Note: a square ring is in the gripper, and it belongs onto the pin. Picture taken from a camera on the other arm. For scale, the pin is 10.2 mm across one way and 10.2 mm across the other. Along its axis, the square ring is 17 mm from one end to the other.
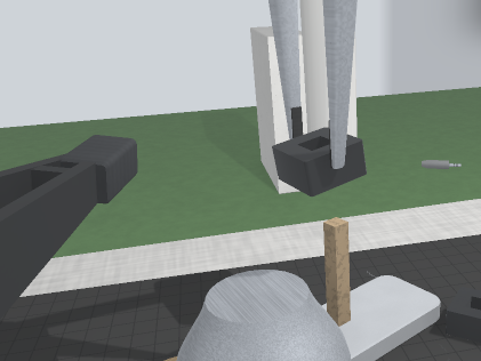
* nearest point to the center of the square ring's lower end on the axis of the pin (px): [333, 153]
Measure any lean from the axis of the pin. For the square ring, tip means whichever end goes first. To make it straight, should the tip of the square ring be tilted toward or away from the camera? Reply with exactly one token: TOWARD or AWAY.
TOWARD
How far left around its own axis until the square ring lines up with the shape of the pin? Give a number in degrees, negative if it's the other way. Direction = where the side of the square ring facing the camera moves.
-8.6
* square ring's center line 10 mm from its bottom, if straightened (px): [321, 156]
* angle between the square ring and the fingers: 7.9°
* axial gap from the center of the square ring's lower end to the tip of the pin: 41 mm
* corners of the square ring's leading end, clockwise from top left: [277, 179], [331, 158], [368, 174], [311, 197]
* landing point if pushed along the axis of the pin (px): [325, 251]
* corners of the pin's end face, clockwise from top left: [323, 222], [336, 217], [348, 221], [335, 227]
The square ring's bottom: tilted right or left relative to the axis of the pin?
right
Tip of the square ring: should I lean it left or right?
Left.
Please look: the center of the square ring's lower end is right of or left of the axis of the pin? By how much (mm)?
6 mm left
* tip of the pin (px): [335, 221]
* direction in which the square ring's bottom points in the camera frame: [0.14, 0.88, 0.44]
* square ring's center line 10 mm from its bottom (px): [318, 157]
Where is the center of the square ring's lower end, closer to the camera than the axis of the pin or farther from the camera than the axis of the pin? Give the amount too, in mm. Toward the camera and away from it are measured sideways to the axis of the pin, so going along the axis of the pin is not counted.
38 mm closer
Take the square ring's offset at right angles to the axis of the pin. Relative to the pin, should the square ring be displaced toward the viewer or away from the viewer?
Away from the viewer
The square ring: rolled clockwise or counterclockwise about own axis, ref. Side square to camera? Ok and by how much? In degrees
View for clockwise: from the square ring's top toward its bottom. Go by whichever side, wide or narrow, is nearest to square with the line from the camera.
29.1° counterclockwise
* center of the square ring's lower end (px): [322, 176]
